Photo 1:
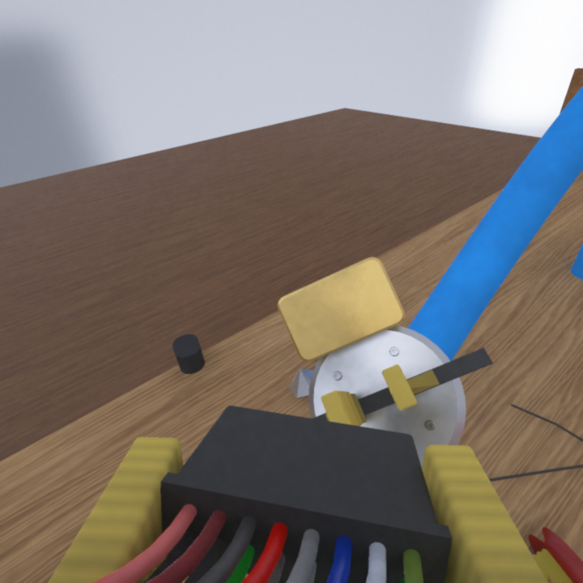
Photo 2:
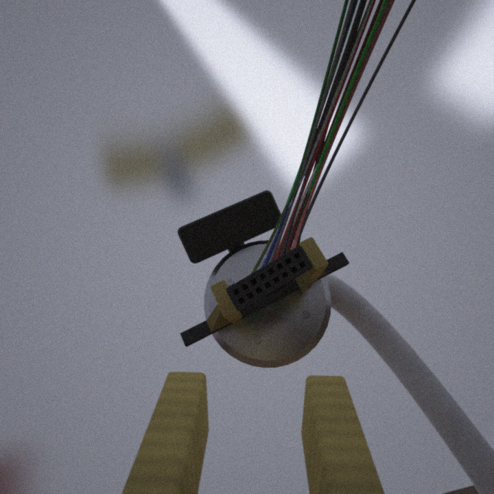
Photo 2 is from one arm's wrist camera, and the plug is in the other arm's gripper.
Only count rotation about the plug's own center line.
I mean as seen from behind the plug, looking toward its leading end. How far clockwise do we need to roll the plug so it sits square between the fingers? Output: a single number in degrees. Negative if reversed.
-4

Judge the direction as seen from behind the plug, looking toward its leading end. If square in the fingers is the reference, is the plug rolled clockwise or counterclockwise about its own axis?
Clockwise

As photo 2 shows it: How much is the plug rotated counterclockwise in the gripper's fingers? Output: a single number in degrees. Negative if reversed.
4

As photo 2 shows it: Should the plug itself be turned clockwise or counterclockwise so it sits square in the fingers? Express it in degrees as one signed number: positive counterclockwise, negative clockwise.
-4
